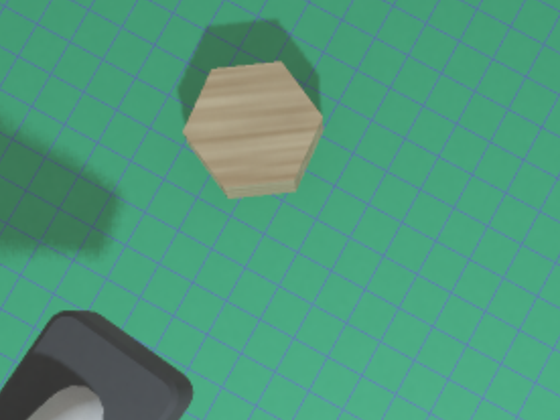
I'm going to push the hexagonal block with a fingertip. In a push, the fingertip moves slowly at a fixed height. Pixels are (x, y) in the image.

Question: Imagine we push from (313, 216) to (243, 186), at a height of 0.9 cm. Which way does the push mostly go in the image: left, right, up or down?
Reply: left

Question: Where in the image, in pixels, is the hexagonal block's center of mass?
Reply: (254, 131)

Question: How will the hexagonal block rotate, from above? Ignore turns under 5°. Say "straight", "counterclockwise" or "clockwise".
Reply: clockwise
